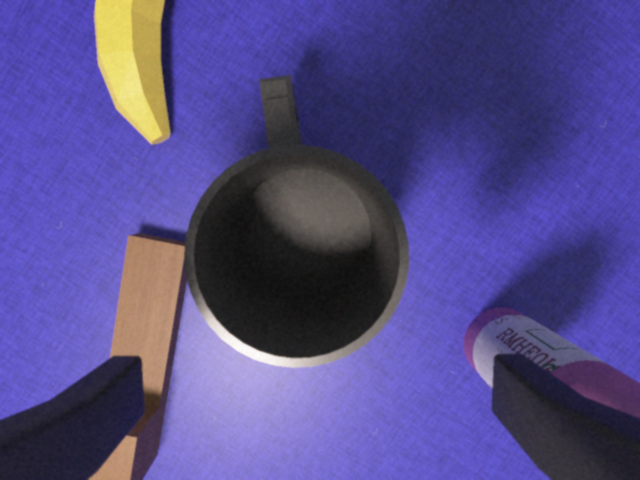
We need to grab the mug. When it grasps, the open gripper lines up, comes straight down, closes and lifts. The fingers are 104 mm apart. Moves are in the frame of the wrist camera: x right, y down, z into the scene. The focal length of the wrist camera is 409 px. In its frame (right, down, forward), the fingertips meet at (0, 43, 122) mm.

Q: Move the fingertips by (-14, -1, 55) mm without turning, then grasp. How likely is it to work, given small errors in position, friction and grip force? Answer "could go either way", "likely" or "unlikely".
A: unlikely

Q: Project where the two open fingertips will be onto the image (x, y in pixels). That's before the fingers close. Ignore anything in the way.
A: (165, 338) and (406, 337)
